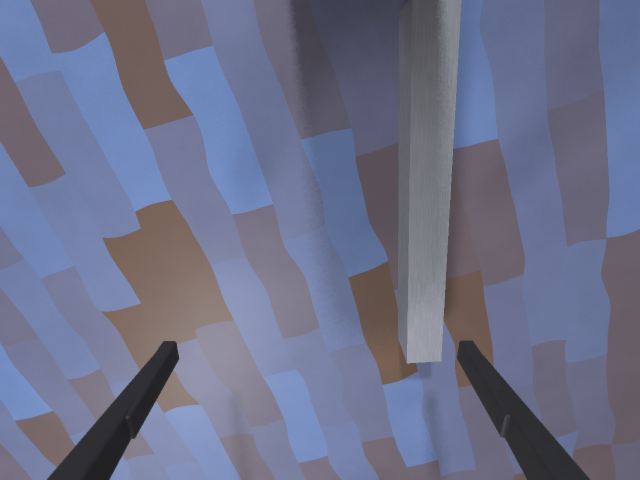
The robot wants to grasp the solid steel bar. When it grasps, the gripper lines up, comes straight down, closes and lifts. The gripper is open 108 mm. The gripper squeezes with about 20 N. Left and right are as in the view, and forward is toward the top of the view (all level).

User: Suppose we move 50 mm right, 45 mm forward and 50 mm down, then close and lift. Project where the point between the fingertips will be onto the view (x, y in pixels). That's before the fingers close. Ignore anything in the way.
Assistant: (423, 203)

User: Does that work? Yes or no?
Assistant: Yes

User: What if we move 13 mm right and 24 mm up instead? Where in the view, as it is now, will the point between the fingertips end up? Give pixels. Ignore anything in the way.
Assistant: (358, 395)

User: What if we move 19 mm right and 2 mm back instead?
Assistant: (366, 353)
